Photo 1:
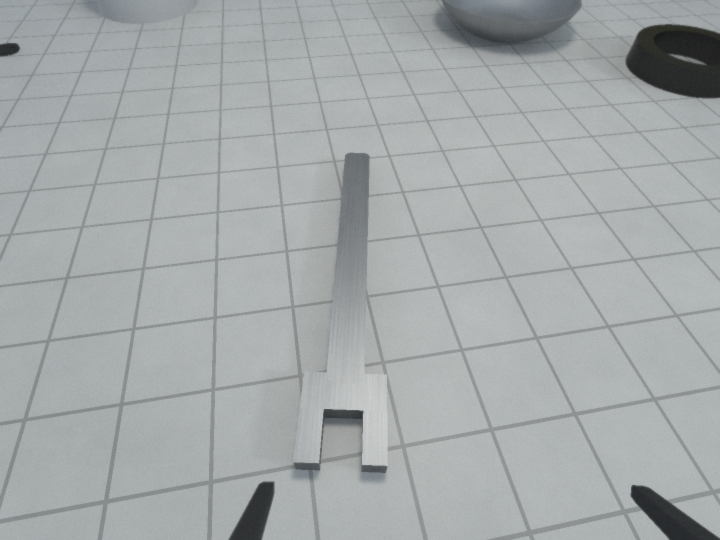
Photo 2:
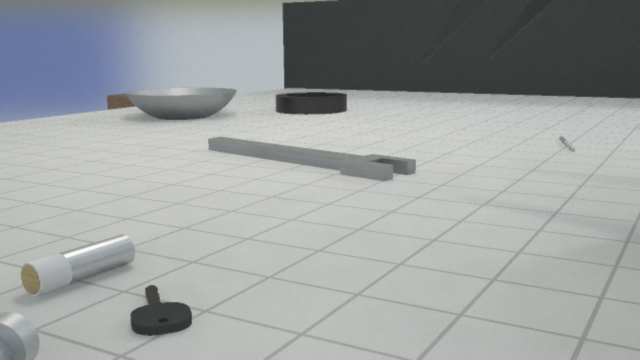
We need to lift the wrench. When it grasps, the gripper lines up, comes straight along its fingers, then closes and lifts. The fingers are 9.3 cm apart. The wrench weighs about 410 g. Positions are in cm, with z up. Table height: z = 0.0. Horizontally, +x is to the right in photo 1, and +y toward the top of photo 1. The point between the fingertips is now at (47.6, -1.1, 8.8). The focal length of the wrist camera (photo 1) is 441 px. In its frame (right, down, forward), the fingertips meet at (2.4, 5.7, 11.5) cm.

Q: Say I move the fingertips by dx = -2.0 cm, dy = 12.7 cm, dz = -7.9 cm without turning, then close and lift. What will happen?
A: It's held firmly, and lifts cleanly.
